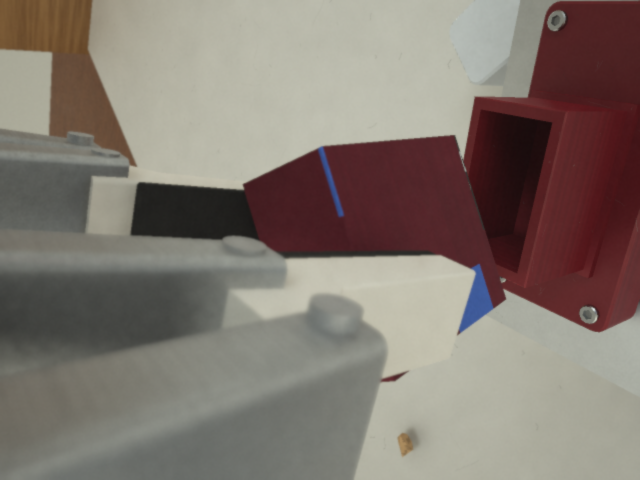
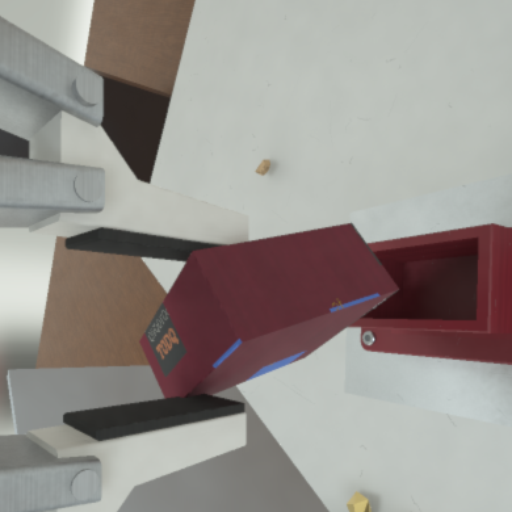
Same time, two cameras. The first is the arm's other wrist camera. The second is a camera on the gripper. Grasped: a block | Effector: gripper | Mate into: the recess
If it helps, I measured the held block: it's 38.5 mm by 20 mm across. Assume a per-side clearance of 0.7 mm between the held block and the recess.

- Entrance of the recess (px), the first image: (498, 190)
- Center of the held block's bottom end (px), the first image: (442, 227)
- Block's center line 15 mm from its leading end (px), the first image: (410, 239)
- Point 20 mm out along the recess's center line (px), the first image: (448, 197)
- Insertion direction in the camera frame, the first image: [0.81, -0.14, 0.57]
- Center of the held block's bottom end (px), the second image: (326, 296)
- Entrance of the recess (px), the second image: (405, 283)
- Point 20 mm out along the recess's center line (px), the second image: (360, 277)
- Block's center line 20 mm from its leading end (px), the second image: (273, 313)
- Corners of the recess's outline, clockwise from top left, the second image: (351, 254), (478, 236), (476, 320), (349, 318)
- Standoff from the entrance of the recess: 27.2 mm
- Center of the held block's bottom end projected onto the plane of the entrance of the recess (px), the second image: (389, 301)
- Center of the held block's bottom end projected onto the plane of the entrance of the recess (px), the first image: (511, 214)
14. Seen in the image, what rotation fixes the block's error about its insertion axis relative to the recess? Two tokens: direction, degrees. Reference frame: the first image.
clockwise 30.5
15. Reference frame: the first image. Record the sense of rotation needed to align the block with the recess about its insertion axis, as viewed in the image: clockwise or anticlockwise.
clockwise
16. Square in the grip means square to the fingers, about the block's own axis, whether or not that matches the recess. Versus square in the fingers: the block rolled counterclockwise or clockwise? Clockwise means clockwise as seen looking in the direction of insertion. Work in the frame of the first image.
Counterclockwise
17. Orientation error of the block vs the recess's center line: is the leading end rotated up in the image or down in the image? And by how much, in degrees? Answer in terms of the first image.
4.2° up
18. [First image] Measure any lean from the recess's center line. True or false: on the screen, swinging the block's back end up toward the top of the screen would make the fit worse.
False
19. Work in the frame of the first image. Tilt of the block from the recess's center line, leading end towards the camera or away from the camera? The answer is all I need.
Away
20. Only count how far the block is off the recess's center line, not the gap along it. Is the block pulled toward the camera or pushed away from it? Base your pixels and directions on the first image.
pulled
